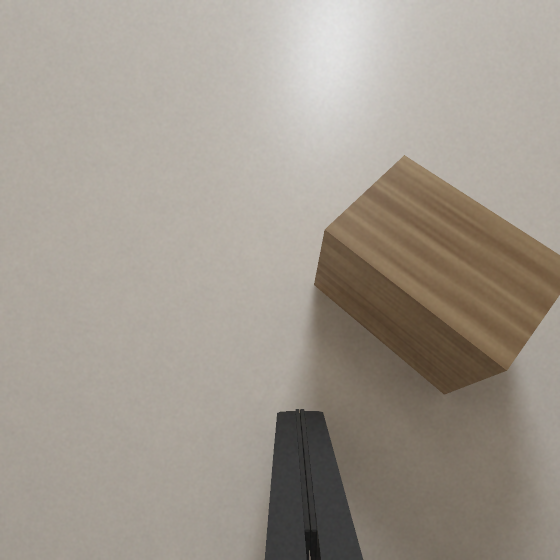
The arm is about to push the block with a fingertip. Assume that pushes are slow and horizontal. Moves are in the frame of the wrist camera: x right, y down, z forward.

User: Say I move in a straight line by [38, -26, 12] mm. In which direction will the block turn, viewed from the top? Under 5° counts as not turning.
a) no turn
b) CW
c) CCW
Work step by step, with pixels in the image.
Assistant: The push goes from [299, 420] to [412, 328].
In the image, it goes mostly right.
The center of mass is at [424, 277]. Projected to the push's height, it's at [414, 289].
The push's line passes below the center of mass.
Pushing right, below the center of mass, turns it counterclockwise.
Answer: c

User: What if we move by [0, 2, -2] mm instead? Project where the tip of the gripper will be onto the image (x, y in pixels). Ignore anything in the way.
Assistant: [300, 429]

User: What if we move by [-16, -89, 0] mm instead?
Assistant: [246, 126]

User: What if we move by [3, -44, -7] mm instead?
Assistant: [312, 273]

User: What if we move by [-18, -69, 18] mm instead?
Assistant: [246, 202]
